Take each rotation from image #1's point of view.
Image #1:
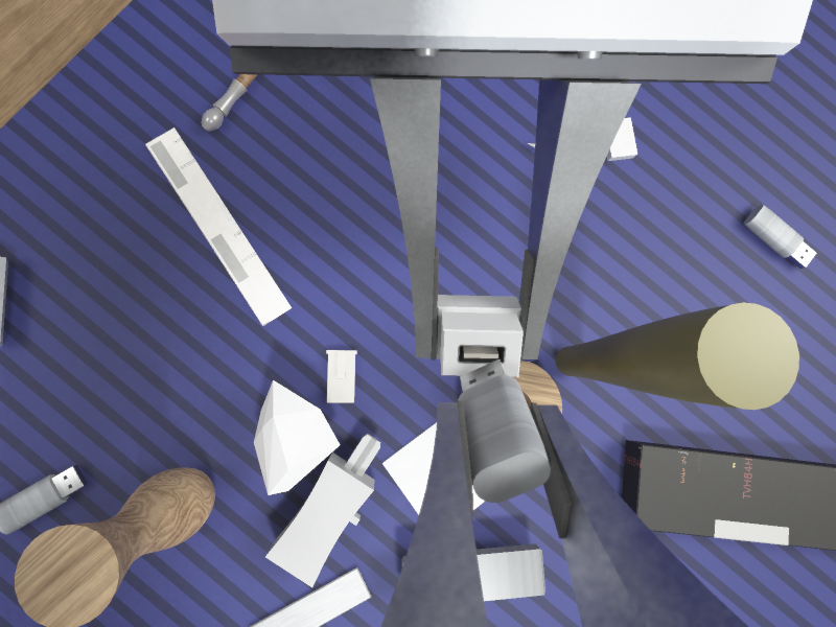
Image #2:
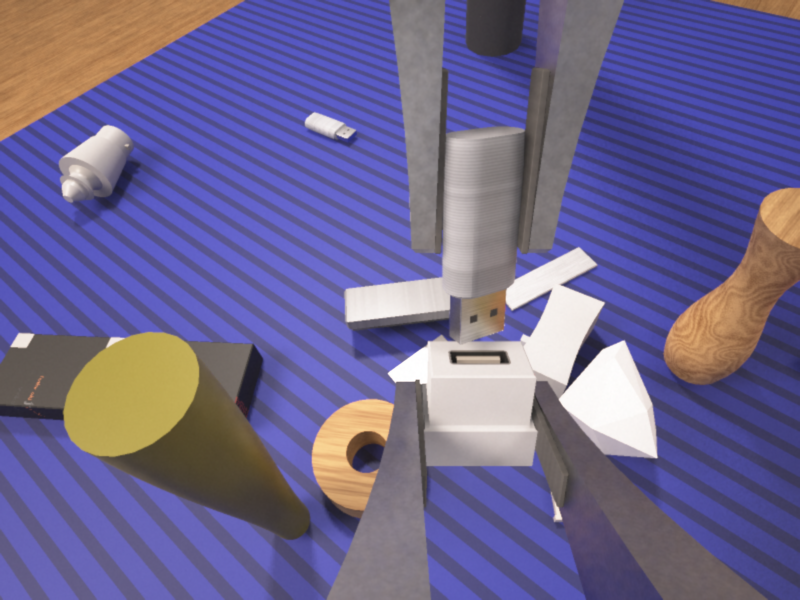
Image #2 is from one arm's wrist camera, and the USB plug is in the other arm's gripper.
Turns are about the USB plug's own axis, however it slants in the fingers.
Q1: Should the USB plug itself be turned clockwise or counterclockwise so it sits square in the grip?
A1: clockwise
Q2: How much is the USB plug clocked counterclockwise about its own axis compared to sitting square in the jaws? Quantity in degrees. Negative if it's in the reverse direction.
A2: +28
